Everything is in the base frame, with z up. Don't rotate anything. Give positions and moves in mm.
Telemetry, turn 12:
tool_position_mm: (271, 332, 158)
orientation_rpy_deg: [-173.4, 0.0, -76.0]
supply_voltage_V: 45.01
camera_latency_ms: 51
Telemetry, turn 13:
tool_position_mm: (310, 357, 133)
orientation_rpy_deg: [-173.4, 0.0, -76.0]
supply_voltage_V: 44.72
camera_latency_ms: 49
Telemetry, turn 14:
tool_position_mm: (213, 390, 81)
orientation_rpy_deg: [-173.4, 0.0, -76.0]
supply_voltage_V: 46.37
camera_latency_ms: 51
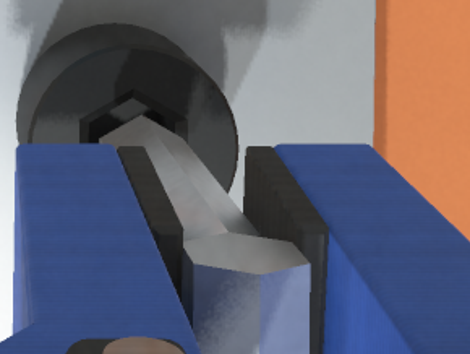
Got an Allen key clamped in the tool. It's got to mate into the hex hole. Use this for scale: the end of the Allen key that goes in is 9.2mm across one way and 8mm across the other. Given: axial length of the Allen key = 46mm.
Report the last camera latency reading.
51 ms
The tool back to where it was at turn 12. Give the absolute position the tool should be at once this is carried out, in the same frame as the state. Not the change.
(271, 332, 158)
